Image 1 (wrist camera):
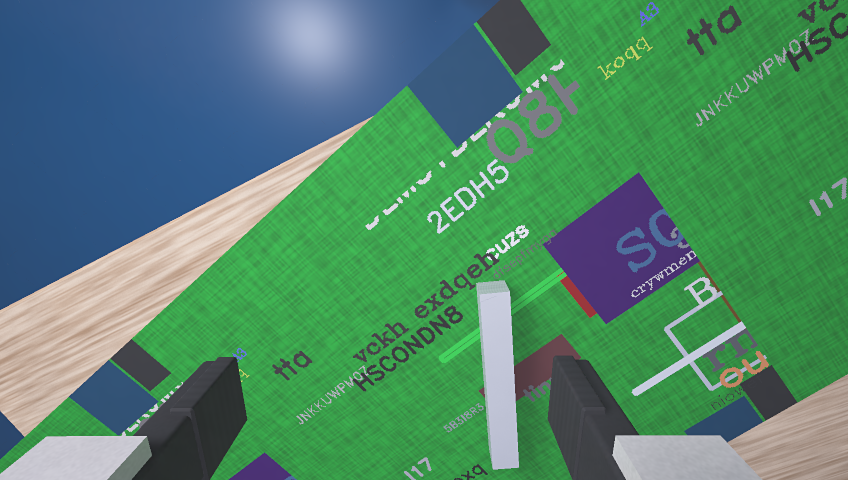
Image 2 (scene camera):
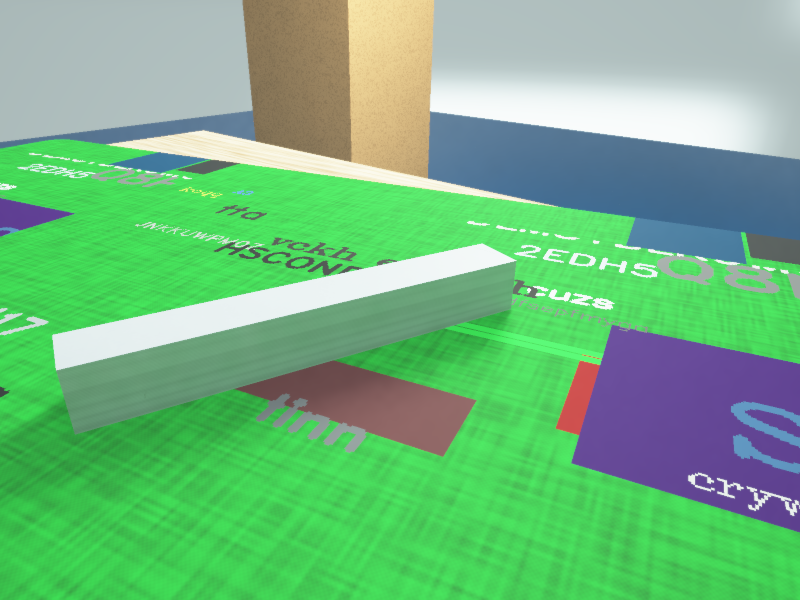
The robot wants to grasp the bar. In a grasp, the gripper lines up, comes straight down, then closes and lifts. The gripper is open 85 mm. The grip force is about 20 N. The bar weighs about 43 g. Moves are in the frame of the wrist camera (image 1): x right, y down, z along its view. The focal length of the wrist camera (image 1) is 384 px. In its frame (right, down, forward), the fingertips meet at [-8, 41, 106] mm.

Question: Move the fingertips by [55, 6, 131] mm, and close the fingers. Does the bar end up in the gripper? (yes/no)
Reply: no

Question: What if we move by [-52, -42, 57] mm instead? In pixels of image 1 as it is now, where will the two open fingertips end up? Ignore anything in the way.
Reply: [183, 239] and [382, 237]

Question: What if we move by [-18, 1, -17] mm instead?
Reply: [130, 421] and [495, 421]

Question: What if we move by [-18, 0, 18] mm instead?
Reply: [214, 367] and [476, 366]

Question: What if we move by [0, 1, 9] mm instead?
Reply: [257, 379] and [539, 378]

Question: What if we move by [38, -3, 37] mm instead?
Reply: [391, 342] and [619, 341]

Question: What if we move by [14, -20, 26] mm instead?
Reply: [318, 300] and [566, 299]

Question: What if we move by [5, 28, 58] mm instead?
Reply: [318, 402] and [516, 401]

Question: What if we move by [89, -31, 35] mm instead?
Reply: [528, 269] and [762, 267]
